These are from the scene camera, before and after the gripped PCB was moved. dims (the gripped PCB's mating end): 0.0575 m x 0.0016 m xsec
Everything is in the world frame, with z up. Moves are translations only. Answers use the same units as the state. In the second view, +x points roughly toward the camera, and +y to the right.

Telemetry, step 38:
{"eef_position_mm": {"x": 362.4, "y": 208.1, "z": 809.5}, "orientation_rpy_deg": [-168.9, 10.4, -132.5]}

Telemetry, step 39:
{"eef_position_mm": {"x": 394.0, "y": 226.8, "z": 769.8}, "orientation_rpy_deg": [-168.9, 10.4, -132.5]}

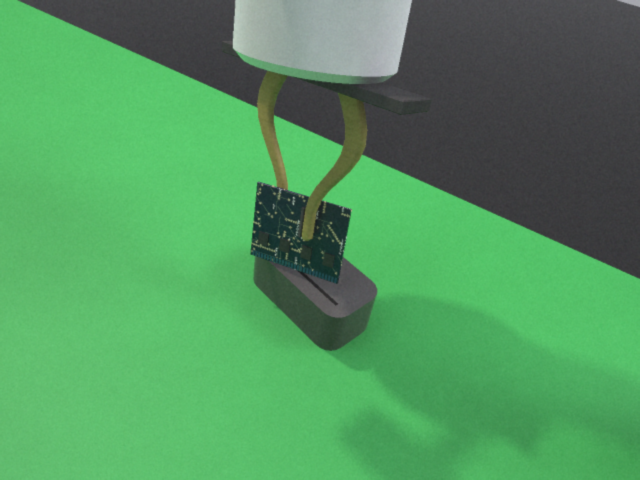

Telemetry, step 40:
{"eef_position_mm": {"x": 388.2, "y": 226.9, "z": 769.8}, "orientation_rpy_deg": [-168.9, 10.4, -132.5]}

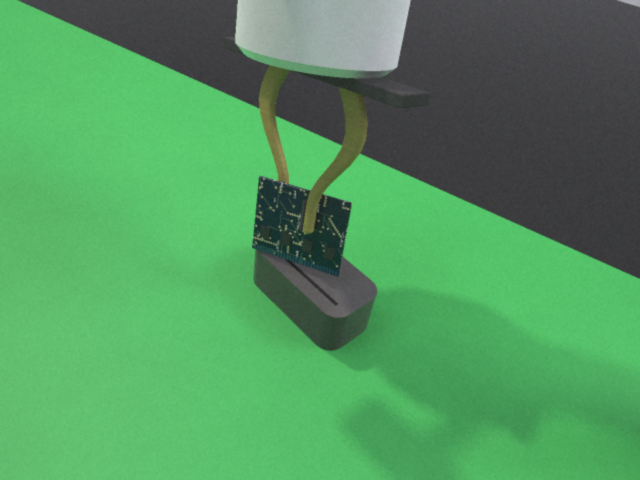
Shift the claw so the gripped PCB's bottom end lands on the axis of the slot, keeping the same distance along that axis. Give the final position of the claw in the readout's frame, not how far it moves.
{"x": 394.2, "y": 233.6, "z": 769.8}

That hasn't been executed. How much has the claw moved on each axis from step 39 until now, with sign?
{"x": -5.8, "y": 0.1, "z": 0.0}
